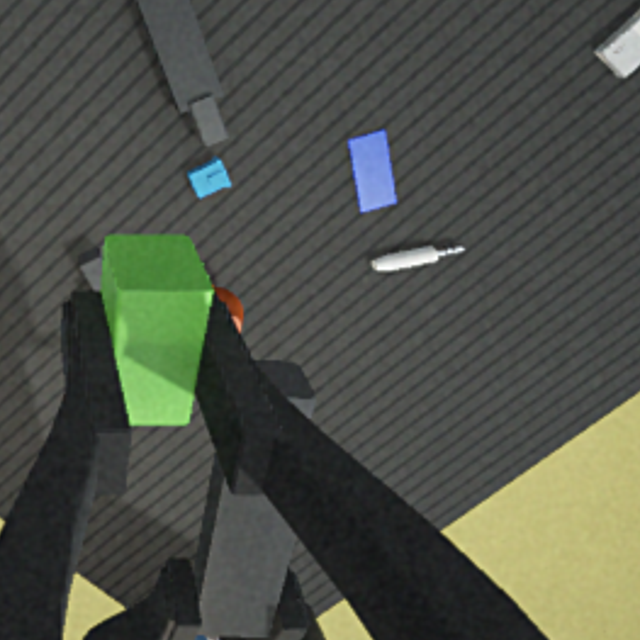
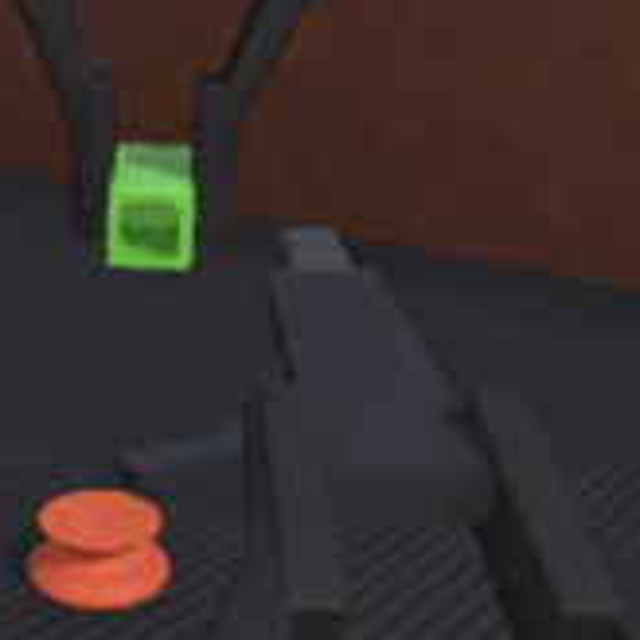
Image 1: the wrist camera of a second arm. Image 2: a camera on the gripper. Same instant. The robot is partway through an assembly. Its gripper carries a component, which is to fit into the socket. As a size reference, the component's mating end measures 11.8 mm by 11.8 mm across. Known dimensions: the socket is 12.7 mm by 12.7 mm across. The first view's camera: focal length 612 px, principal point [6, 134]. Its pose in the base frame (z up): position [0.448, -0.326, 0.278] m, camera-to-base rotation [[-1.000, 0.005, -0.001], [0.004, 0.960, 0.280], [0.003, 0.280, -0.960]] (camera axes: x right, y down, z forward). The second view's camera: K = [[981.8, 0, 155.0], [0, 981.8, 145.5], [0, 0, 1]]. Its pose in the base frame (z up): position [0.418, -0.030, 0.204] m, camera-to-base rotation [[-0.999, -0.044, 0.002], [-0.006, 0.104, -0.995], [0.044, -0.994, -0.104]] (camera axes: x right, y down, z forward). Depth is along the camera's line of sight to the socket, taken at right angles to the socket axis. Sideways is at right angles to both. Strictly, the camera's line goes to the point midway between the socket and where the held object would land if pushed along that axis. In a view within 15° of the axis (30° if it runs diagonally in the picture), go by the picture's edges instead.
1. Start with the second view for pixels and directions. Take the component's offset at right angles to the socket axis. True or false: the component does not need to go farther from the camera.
True

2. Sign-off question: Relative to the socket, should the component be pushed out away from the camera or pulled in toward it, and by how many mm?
In toward the camera, 10 mm

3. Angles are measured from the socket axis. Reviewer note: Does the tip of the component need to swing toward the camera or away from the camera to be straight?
The tip needs to swing 2° toward the camera.

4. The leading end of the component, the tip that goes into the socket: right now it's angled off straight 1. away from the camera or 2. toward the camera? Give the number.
1

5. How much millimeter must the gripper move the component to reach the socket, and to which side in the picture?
32 mm to the left

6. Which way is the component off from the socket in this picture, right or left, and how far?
Right, 32 mm

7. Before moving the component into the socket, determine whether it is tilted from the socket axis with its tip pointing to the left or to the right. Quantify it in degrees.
Left, 1 degree
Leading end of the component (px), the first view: [282, 378]
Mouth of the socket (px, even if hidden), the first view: [139, 390]
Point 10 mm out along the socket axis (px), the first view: [134, 422]
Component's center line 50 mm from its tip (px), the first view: [248, 526]
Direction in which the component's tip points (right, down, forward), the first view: [0.00, -0.92, -0.39]
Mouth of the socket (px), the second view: [149, 229]
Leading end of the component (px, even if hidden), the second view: [305, 253]
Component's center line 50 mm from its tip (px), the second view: [347, 354]
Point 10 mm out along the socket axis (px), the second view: [148, 246]
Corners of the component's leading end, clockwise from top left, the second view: [279, 227], [333, 228], [330, 279], [277, 278]
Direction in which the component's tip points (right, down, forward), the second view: [0.01, -0.22, 0.98]
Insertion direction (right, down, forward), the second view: [0.02, -0.26, 0.96]
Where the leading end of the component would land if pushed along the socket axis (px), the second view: [305, 252]
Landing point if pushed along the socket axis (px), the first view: [282, 377]

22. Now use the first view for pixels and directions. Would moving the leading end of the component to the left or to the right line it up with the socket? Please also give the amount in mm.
Left, 29 mm

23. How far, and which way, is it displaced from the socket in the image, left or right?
29 mm right
